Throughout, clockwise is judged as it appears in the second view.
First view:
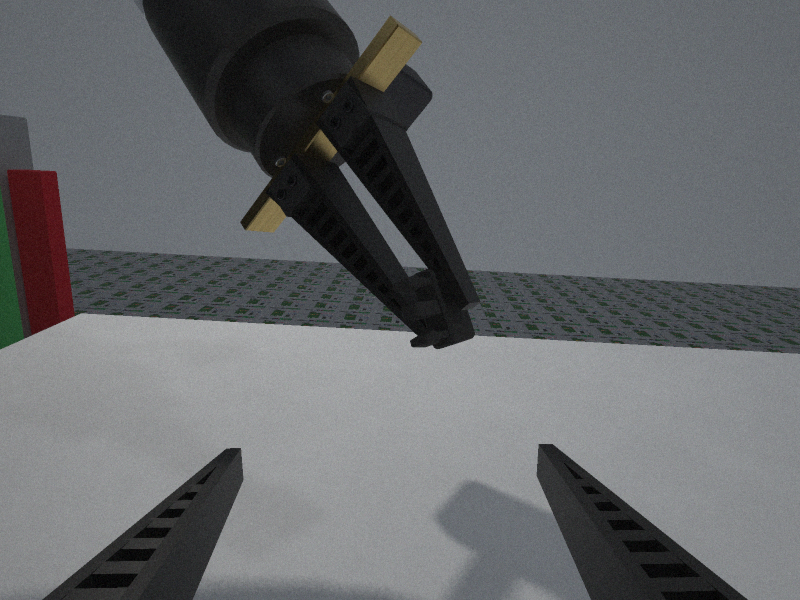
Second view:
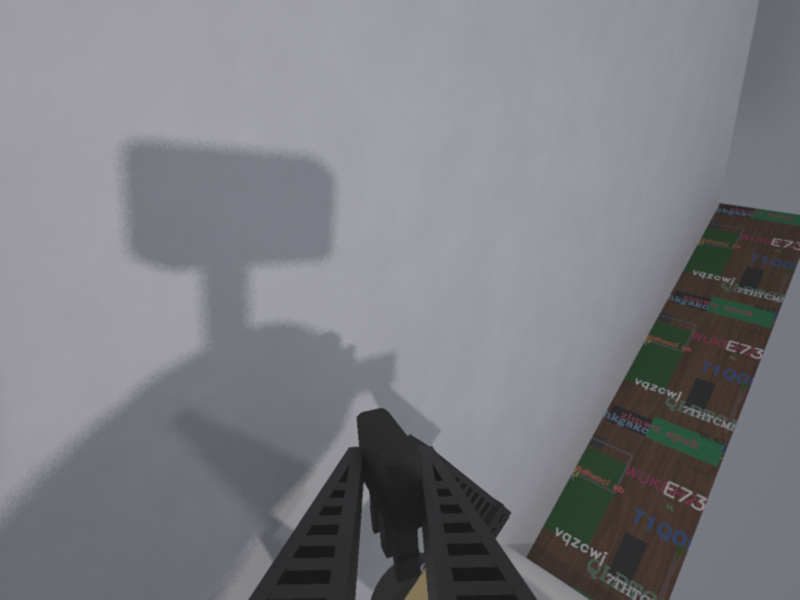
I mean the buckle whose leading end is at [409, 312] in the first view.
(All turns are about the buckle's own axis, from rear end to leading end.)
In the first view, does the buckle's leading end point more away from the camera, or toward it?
toward
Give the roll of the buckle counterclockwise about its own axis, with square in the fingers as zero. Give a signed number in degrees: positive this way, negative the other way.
20
